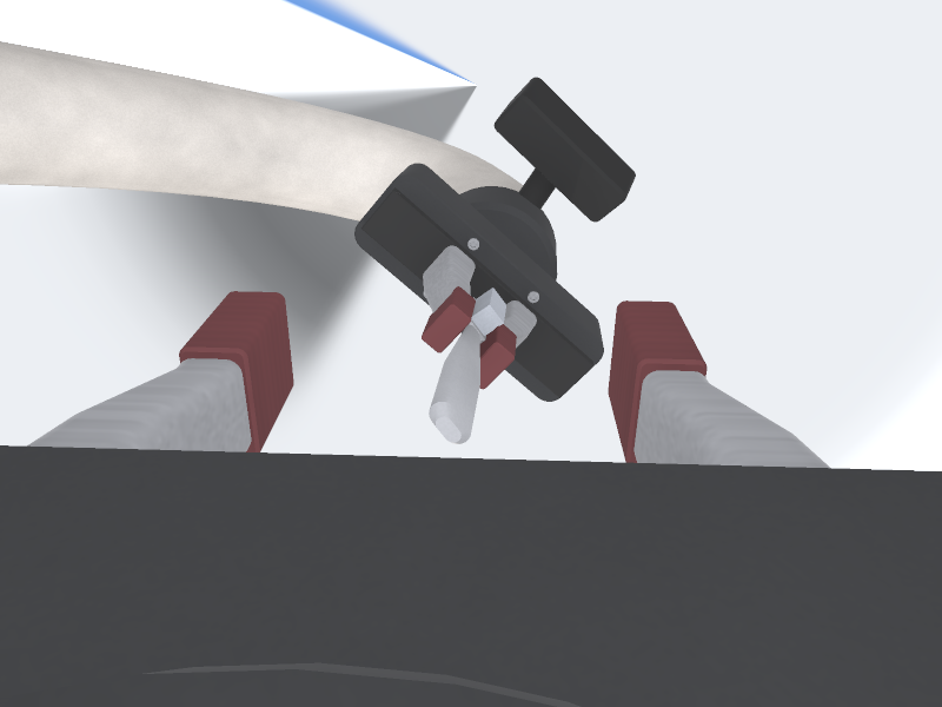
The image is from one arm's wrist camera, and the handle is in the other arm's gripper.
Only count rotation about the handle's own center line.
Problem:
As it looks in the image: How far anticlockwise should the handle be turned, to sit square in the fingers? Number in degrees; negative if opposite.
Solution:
12
